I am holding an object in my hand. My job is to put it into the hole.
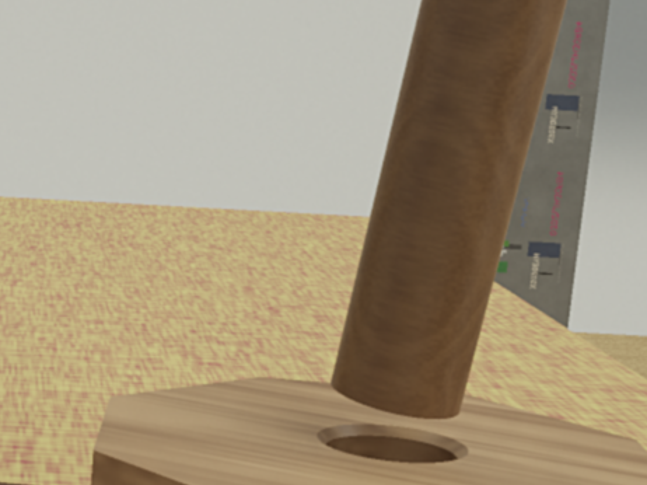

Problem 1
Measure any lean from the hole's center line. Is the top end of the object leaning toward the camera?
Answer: Yes
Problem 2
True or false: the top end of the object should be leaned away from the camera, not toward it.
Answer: True
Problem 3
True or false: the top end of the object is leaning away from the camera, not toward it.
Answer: False
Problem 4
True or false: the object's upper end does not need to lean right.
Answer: true
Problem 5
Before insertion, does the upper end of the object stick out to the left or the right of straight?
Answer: right
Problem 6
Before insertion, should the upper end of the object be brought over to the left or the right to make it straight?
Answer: left
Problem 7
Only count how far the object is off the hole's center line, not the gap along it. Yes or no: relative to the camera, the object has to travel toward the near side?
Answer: No
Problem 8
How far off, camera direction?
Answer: 2.1 mm too close to the camera.
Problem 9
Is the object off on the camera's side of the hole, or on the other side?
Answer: the camera's side
